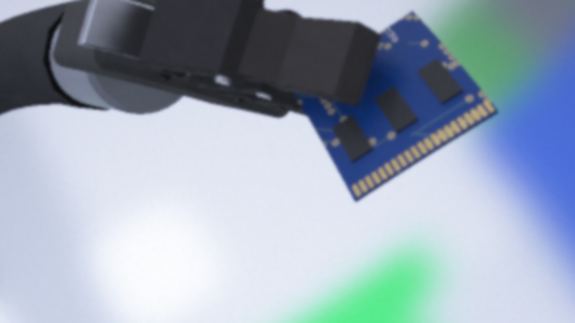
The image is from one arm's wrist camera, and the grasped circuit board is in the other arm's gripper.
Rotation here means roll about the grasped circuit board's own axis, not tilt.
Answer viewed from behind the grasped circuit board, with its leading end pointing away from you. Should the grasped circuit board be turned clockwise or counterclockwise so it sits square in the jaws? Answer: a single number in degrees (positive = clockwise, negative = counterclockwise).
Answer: 18.7

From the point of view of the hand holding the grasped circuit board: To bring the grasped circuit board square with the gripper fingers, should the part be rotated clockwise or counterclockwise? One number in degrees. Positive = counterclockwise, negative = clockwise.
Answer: -18.7

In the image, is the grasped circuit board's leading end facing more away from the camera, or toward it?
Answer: toward
